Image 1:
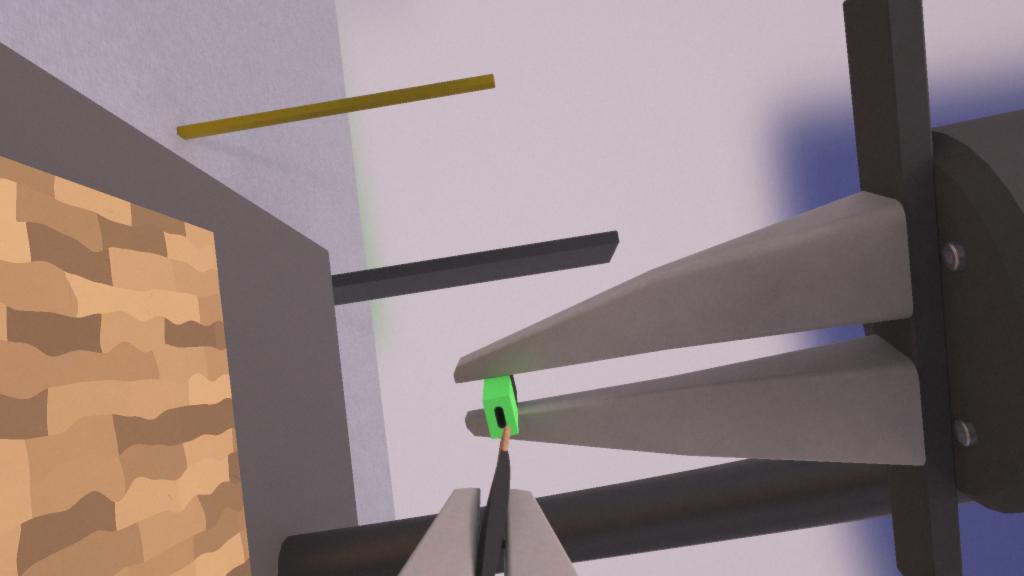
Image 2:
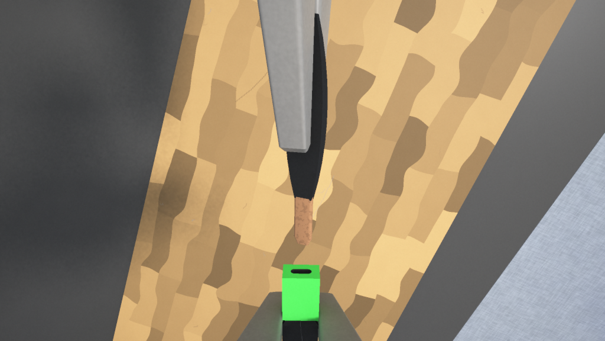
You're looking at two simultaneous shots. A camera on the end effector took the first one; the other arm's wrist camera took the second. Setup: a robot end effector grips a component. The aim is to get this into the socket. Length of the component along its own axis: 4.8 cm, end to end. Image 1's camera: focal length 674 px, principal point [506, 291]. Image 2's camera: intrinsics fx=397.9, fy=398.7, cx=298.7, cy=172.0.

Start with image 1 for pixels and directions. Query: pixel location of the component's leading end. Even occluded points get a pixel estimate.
[505, 432]
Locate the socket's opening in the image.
[500, 417]
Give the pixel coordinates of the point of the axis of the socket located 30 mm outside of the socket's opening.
[498, 496]
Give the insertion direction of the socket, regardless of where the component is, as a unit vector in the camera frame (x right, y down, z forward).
[0.00, -0.23, 0.97]
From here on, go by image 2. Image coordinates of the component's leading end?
[302, 243]
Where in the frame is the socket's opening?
[301, 271]
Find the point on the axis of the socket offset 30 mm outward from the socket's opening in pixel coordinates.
[303, 147]
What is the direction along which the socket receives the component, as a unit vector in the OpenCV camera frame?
[-0.01, 0.94, 0.34]
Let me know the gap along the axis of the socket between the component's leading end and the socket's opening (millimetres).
8
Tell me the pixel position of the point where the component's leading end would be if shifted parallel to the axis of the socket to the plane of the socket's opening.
[302, 274]
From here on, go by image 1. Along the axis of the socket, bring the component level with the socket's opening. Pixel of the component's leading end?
[505, 415]
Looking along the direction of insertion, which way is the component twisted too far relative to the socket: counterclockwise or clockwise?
clockwise
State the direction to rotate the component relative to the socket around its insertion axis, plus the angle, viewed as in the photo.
counterclockwise, 26°
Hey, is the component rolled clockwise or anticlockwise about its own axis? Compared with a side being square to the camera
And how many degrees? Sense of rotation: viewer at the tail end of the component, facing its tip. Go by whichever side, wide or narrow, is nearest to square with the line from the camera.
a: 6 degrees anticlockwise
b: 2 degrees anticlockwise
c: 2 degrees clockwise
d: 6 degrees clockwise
d
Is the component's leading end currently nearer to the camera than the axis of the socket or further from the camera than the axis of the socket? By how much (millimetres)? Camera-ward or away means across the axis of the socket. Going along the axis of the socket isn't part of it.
1 mm nearer
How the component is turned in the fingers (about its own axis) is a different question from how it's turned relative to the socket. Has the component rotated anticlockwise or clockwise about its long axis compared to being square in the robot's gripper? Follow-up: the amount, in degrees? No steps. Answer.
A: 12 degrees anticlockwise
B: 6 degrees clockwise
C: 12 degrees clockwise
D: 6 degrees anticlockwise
C
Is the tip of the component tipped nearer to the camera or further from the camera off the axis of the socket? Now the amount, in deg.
0 degrees
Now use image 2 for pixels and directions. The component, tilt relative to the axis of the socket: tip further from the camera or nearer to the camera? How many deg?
3 degrees nearer
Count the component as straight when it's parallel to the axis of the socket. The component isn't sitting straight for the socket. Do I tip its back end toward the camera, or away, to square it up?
Toward
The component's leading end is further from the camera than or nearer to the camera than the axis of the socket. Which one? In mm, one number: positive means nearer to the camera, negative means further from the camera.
1
